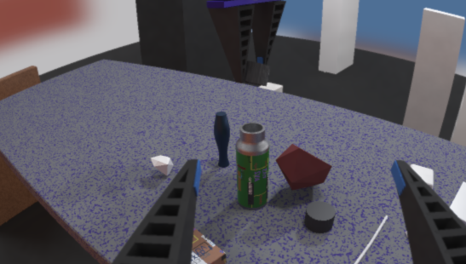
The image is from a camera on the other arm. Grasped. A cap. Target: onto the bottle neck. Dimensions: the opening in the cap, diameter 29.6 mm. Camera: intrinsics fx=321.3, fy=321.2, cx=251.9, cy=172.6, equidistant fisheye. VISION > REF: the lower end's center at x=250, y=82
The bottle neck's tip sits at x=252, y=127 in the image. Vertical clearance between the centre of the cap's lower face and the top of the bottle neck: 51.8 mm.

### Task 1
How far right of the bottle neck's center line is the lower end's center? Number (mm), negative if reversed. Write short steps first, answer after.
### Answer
Lower end at x=250, y=82, bottle neck at x=252, y=127
Gap along the axis ≈ 51.8 mm
Pushed straight on, it lands at x=250, y=128
Its miss has a component of 2.4 px left
Scale that way ≈ 0.93 px/mm
Offset = 2.4 / 0.93 = 2.6 mm
Answer: -2.6

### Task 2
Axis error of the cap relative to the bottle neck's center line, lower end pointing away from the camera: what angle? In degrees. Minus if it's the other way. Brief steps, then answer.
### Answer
If it were straight, the cap would be seen about 71° from end-on
It's seen about 92° from end-on
Its tail end leans 92 - 71 = 21° farther from the camera, so its lower end points closer to the camera
Answer: -21

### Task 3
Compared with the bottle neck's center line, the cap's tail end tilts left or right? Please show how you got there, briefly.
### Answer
Lower end at x=250, y=82
20 mm back along its center line: x=254, y=63
If it were straight, that would be at x=249, y=63
The difference has a component of 4.2 px right
At about 1.01 px/mm, that's 4.2 / 1.01 = 4.2 mm
Its tail end leans asin(4.2 / 20) = 12° that way, so its lower end points left
Answer: right

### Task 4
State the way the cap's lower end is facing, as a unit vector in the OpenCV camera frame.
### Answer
[-0.21, 0.95, 0.23]

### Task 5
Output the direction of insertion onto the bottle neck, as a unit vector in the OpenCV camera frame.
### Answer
[0.00, 0.82, 0.57]

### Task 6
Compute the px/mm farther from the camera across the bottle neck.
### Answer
0.4

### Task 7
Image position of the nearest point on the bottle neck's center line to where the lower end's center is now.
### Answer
x=252, y=82
